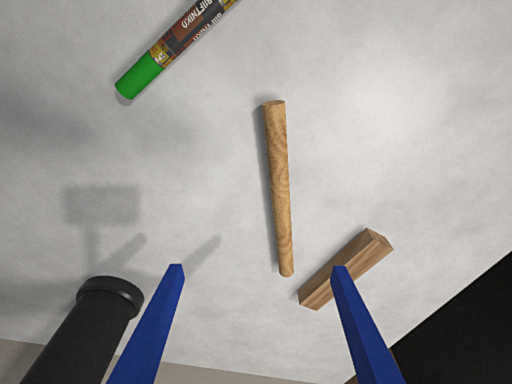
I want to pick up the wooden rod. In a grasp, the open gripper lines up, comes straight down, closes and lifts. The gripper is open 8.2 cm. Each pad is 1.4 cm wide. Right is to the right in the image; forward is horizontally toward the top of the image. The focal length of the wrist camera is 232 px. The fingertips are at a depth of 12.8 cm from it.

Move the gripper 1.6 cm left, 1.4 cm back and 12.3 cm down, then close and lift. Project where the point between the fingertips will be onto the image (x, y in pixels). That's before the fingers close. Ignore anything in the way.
(242, 182)

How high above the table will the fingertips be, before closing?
0.6 cm

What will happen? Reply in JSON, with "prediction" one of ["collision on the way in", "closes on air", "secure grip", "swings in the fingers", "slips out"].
{"prediction": "collision on the way in"}
